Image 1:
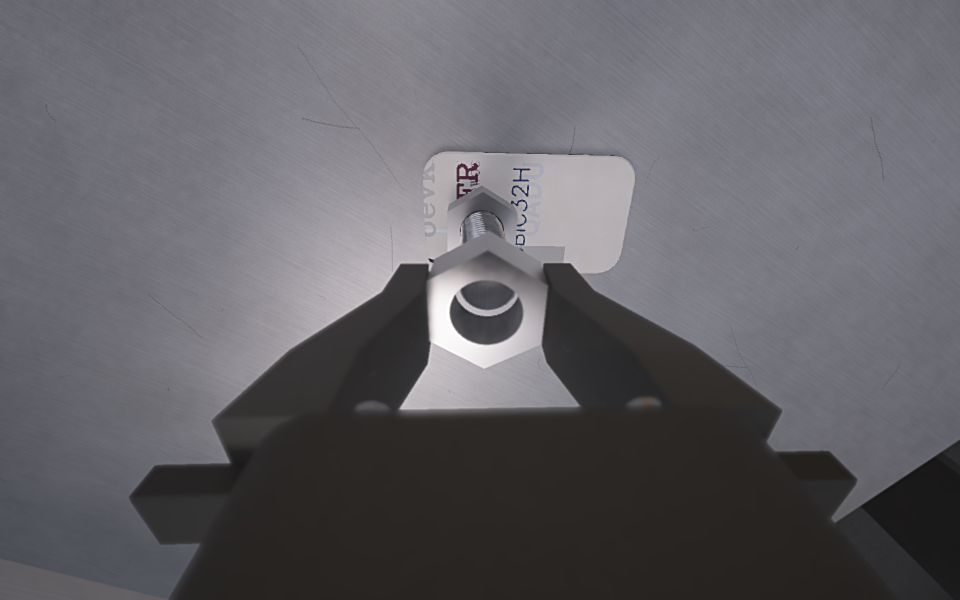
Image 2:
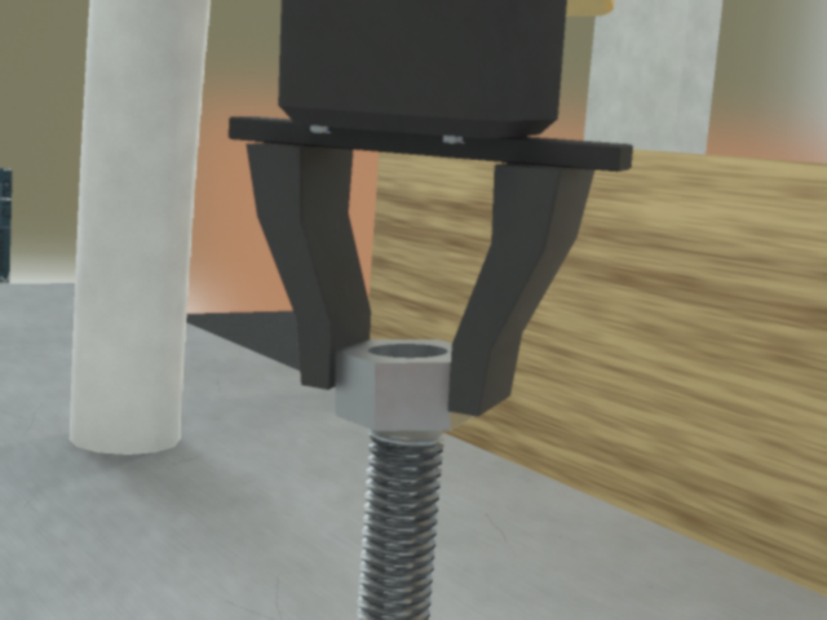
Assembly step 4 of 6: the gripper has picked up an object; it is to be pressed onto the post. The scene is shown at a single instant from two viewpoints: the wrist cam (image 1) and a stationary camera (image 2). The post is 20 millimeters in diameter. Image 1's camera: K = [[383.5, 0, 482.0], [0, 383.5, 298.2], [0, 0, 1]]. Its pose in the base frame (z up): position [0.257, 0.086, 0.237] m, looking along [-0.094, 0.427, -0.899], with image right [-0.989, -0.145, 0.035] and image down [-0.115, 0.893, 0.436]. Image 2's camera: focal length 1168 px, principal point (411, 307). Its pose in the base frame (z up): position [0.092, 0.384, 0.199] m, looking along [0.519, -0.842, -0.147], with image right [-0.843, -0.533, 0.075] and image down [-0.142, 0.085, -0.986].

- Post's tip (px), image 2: (407, 430)
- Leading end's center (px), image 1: (486, 287)
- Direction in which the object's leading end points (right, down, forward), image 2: [-0.01, 0.99, 0.14]
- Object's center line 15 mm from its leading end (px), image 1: (486, 310)
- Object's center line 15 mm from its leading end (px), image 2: (407, 358)
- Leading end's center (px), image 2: (407, 415)

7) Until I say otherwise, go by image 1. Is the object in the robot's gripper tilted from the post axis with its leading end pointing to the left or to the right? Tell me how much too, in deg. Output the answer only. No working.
Right, 4 degrees

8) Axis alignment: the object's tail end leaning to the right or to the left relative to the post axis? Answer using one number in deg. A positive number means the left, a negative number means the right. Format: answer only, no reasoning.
+4
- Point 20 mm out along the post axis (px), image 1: (491, 314)
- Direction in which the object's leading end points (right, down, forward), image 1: [0.03, -0.46, 0.89]
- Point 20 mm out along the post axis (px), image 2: (413, 354)
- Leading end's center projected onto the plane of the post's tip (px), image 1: (486, 282)

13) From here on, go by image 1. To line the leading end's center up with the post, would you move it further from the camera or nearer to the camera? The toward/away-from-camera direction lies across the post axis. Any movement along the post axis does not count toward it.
Further

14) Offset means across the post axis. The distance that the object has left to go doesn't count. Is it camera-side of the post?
Yes.
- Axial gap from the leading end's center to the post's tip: 0.0036 m
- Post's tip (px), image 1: (488, 284)
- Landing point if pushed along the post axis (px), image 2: (406, 429)
